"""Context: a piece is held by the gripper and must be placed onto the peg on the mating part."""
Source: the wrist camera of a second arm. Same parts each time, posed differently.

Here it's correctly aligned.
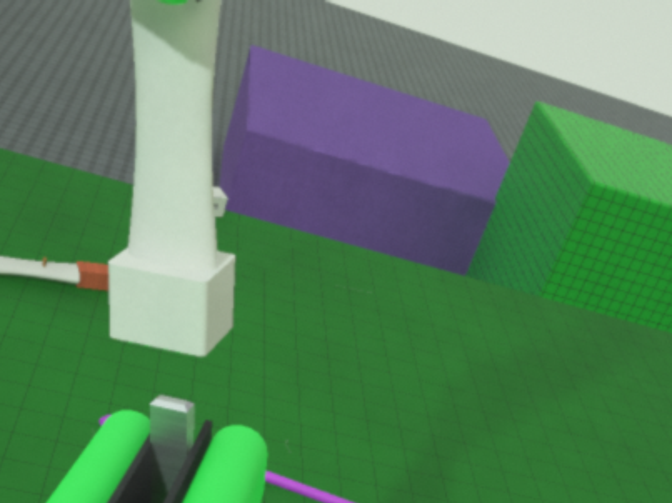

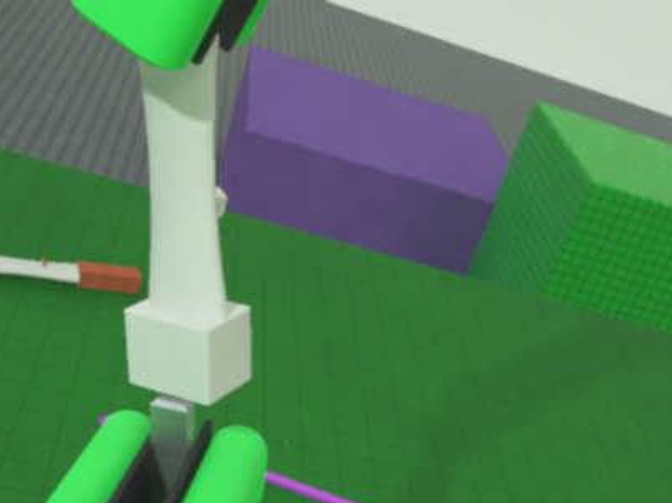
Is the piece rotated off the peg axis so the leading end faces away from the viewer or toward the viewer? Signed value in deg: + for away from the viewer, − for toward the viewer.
-3

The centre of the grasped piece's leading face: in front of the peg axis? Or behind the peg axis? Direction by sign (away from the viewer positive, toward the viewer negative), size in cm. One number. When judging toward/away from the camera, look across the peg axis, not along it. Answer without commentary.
-0.09

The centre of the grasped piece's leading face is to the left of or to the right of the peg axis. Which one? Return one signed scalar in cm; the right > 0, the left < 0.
+0.25

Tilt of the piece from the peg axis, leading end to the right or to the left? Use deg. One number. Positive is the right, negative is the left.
+3

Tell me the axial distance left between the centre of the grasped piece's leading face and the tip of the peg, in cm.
0.35 cm

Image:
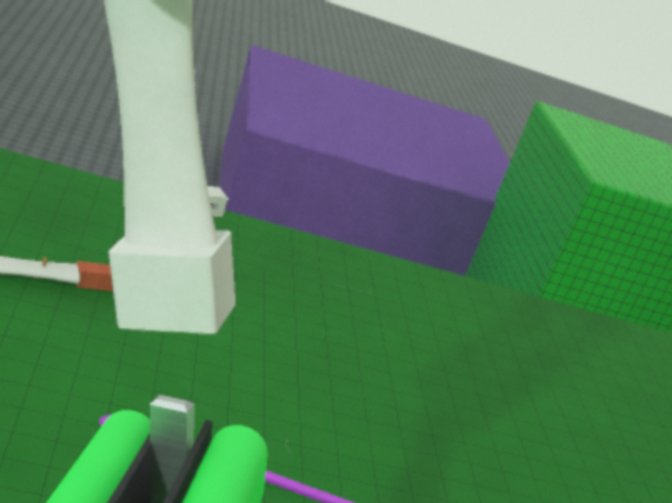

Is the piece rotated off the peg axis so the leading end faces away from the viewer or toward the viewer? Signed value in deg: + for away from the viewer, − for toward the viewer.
-2

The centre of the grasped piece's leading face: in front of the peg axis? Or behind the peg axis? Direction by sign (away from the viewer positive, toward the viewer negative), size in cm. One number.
+0.14

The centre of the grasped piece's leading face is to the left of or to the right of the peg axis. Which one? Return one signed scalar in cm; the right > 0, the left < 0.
+0.07

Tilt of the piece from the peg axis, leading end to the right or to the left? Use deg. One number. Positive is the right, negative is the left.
+5

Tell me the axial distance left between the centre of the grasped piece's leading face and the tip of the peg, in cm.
1.21 cm

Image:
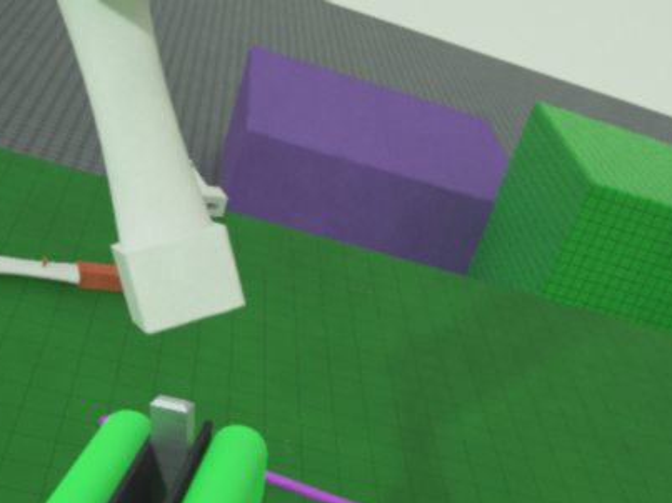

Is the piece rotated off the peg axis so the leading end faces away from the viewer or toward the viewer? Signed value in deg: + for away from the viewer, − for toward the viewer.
-12

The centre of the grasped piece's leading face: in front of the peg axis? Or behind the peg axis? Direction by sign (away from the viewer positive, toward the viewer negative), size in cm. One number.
-0.08

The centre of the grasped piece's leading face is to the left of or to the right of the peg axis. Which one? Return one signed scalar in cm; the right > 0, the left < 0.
+0.21

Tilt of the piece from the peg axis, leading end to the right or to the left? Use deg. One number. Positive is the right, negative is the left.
+15

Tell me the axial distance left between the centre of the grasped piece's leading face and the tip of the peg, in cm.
1.36 cm

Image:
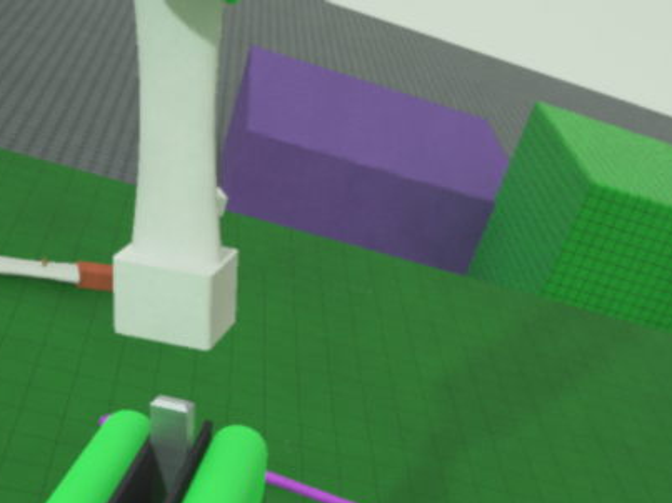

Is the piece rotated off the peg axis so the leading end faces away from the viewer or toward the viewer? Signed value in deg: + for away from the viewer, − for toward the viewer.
0

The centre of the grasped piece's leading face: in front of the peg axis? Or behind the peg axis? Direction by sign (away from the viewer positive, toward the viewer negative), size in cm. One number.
+0.12

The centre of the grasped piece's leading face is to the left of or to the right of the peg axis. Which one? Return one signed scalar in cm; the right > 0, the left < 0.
+0.05

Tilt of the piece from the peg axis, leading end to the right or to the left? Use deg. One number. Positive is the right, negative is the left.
0

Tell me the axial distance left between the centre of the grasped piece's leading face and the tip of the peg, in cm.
1.06 cm

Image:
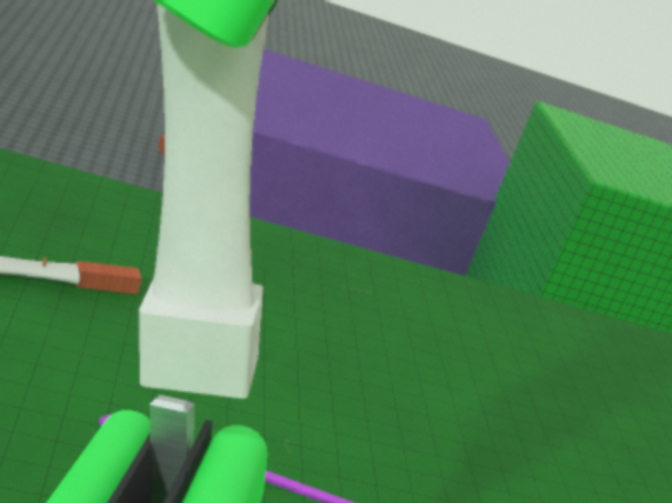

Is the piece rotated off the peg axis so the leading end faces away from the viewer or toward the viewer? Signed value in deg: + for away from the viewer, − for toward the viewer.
+5

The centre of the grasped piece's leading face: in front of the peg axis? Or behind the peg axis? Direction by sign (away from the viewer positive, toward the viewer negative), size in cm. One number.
-0.95

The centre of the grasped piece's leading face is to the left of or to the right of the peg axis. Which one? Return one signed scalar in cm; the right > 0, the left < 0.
+0.37

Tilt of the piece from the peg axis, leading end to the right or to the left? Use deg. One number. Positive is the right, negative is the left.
-1

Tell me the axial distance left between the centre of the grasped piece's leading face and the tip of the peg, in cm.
0.96 cm

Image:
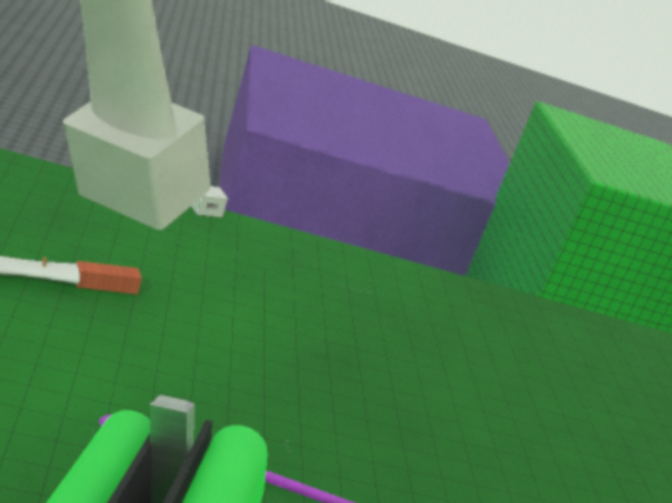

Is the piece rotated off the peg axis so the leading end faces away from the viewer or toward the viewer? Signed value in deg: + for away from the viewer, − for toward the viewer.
+18

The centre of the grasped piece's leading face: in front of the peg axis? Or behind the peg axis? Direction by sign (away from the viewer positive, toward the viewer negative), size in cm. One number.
+0.18

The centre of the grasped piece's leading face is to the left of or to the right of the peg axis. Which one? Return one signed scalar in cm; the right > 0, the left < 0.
-0.35

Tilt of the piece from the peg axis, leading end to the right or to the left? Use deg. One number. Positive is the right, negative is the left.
+6

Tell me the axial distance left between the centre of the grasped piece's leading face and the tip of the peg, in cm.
2.93 cm

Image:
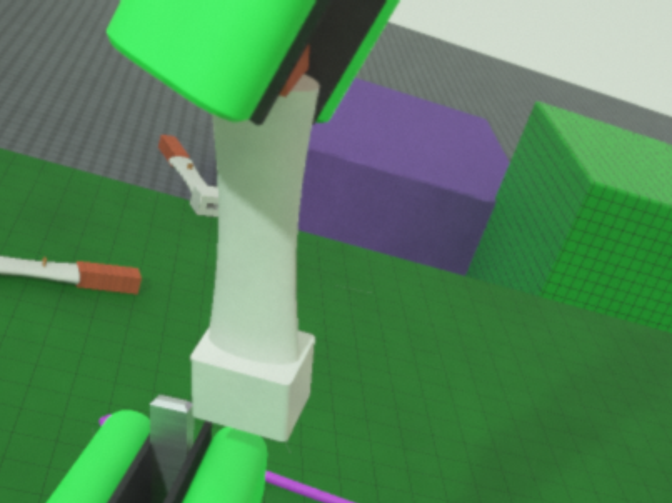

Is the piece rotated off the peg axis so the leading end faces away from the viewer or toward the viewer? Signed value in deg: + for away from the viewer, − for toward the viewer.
+15

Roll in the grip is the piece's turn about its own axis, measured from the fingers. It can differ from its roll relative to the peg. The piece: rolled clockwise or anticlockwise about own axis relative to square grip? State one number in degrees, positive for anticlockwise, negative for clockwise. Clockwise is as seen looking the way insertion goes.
+2

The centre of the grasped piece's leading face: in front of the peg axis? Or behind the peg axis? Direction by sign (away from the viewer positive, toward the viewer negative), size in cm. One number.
-0.40

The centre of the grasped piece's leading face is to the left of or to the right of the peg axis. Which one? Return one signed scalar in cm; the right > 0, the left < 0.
+1.09

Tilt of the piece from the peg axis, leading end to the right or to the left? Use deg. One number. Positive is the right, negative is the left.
+1

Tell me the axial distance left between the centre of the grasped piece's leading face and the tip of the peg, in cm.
0.18 cm
